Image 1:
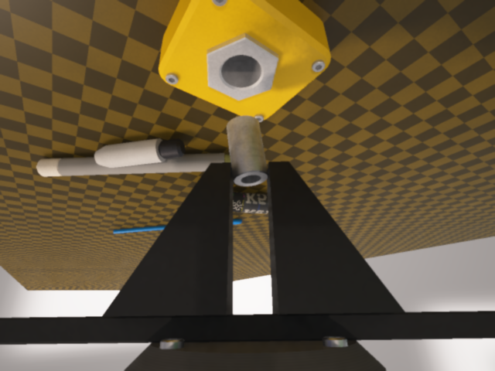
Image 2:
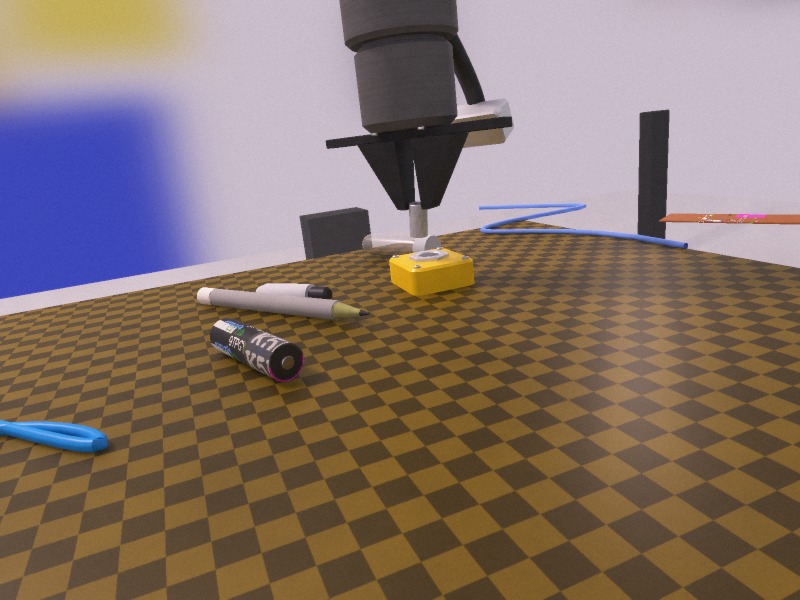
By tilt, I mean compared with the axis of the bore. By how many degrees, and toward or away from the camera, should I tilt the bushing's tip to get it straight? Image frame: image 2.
5 degrees, toward the camera.
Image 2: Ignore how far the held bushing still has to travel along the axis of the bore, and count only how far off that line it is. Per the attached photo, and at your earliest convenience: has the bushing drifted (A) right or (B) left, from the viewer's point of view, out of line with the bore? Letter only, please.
B
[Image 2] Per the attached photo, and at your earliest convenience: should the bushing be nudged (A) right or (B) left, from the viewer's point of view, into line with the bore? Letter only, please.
A
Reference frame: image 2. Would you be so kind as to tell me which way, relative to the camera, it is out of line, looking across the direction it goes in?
Toward the camera
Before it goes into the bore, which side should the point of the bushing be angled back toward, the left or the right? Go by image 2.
It should be angled back toward the right.
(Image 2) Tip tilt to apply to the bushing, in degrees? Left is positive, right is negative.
-4°
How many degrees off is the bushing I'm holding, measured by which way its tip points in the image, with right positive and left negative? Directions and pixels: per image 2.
-4°
